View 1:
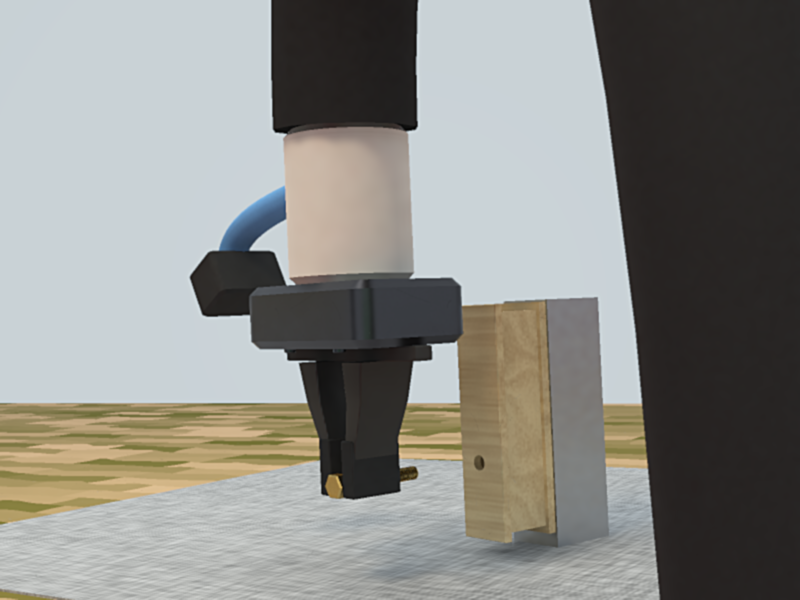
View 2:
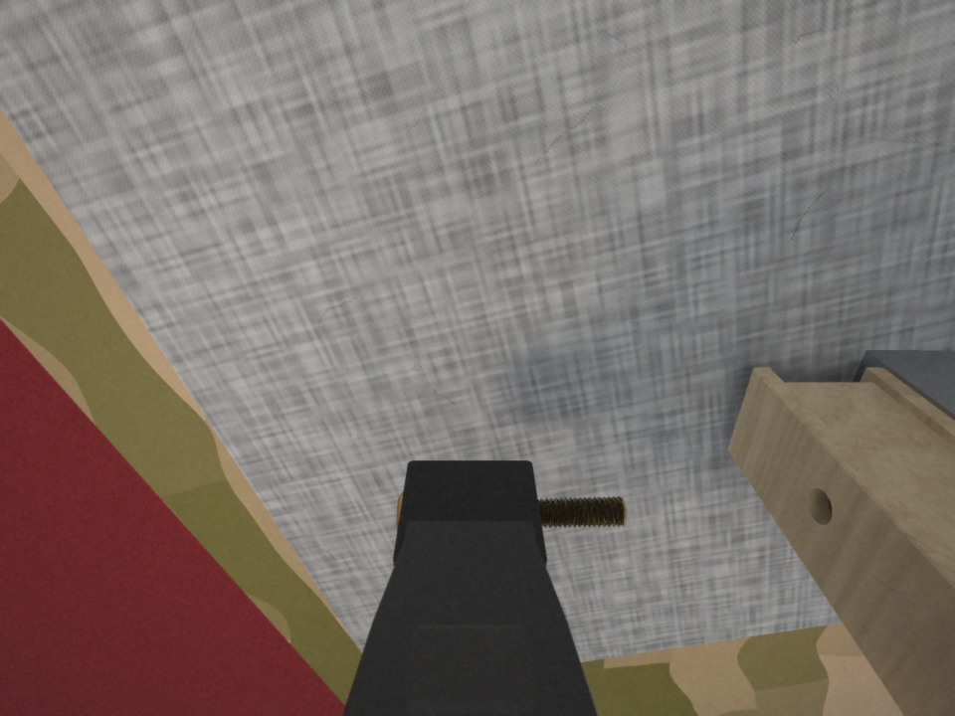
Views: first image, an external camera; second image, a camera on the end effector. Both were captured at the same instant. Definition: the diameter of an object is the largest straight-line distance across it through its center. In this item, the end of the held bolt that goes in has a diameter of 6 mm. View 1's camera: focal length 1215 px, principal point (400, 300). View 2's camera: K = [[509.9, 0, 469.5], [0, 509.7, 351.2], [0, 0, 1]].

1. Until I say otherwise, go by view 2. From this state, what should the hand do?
Tilt the held bolt's rear end 2 degrees towards the camera, pivoting on its tip. Shift the held bolt 1.0 mm up in the image and 0.6 mm towards the camera. Then push it straight in.
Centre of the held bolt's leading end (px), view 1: (414, 472)
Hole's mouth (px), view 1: (479, 462)
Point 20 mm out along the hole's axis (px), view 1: (445, 468)
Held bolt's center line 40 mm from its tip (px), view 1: (341, 485)
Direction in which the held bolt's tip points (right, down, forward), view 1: [0.74, -0.04, 0.67]
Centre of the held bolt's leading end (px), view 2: (622, 511)
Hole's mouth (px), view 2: (819, 506)
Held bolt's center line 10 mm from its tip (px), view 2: (572, 512)
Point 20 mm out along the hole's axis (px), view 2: (719, 506)
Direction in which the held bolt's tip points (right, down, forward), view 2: [1.00, -0.03, -0.03]
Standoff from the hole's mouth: 39.1 mm
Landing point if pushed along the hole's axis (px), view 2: (818, 511)
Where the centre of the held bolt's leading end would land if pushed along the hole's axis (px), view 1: (480, 462)

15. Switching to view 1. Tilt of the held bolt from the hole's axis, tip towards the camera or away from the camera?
Away

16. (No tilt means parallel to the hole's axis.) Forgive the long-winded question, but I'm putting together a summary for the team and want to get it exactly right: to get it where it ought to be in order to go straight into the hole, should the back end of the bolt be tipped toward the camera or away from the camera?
Away
